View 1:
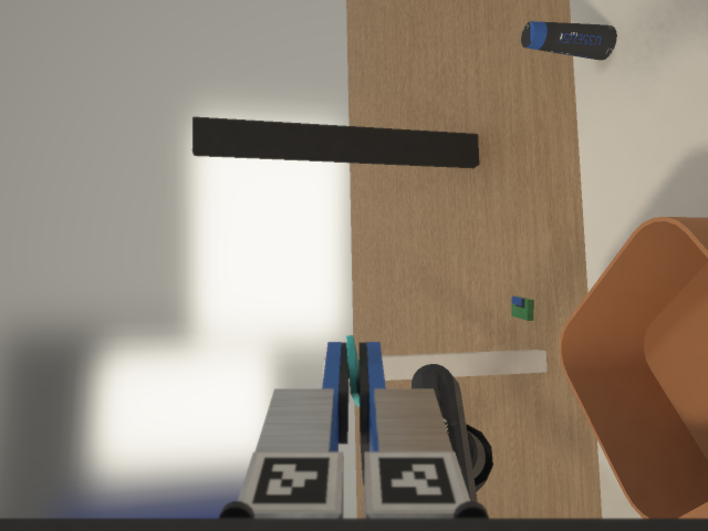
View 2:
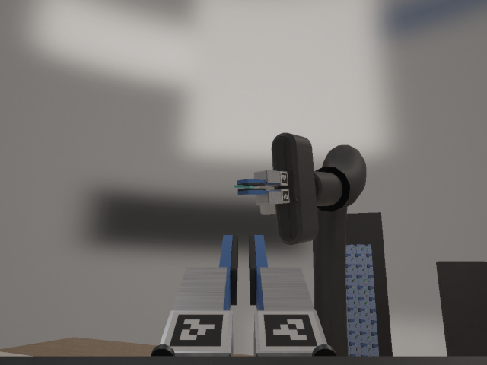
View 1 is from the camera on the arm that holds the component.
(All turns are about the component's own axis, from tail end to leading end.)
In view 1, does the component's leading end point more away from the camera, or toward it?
Away
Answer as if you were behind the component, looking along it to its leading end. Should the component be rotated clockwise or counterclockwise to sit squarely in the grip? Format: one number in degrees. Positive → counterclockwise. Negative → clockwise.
-4
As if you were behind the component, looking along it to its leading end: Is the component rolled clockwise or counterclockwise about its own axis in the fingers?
Counterclockwise
